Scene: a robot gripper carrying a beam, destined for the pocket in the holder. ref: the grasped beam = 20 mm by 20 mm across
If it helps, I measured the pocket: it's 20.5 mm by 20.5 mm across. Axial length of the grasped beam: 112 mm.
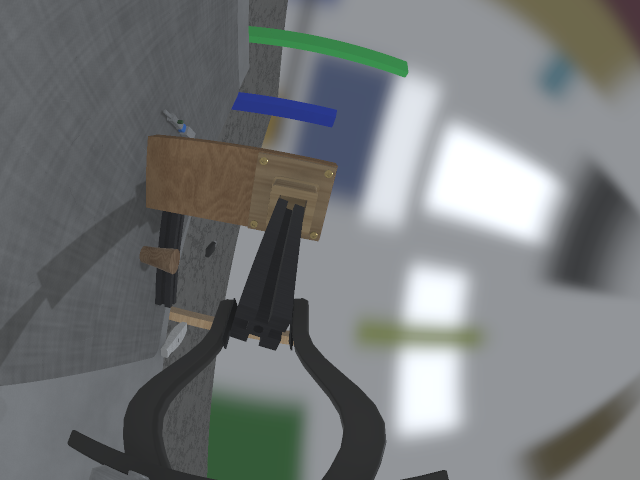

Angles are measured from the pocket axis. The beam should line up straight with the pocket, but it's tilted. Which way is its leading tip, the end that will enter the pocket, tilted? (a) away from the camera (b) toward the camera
b
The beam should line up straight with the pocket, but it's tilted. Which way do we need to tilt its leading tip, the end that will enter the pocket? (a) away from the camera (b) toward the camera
a
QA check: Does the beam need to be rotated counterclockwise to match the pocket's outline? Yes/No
Yes
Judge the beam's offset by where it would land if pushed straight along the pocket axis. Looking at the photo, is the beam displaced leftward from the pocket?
Yes
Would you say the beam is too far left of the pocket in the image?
Yes
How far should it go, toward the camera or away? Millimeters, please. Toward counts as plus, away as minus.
+2.9 mm
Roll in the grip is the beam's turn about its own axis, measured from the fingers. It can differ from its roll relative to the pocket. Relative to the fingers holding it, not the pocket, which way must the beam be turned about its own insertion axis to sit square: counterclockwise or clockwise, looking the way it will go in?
Counterclockwise
